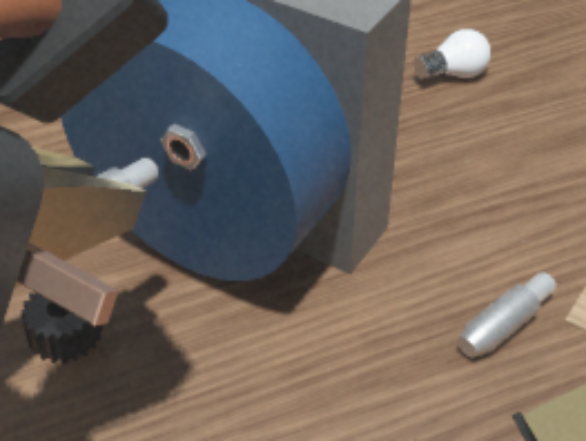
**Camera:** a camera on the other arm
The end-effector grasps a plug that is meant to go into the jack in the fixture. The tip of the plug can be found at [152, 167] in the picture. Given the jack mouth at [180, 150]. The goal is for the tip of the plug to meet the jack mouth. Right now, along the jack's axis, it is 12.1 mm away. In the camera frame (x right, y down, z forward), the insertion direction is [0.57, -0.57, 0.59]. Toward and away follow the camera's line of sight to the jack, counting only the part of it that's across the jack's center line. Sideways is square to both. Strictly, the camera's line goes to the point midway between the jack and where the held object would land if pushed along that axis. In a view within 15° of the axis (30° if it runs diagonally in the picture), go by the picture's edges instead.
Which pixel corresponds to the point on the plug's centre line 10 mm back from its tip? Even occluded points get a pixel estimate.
[130, 180]

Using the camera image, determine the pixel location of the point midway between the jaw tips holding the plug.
[107, 192]

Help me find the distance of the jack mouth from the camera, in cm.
34.8 cm

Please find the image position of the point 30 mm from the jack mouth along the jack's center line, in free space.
[125, 200]
